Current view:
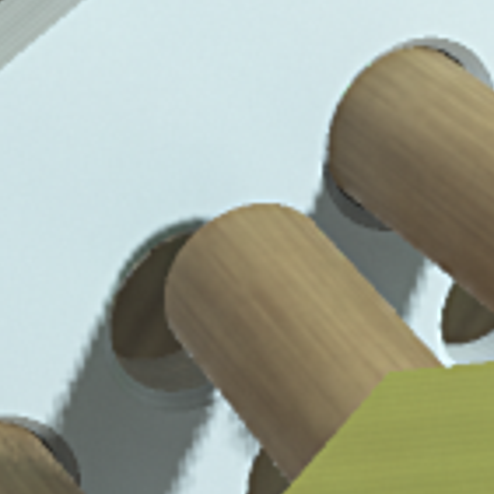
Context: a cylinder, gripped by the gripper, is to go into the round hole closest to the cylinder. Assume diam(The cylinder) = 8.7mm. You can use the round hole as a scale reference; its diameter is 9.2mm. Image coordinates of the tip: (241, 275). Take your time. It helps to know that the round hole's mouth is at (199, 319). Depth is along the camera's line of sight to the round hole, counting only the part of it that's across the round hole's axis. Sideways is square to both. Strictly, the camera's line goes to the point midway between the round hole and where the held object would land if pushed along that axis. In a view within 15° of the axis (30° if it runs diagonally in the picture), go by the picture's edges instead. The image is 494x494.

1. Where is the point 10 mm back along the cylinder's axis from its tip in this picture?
(333, 383)
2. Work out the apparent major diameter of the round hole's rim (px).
180 px
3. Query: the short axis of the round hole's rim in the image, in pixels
140 px
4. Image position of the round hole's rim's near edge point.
(146, 270)
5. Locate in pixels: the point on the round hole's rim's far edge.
(249, 365)
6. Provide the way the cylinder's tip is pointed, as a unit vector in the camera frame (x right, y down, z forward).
[-0.51, -0.58, 0.63]
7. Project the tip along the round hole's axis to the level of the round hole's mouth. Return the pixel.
(210, 246)
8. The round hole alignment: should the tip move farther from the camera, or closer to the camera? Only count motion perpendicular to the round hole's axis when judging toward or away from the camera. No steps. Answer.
Farther
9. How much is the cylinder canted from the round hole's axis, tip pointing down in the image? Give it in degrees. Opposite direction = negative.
-4.6
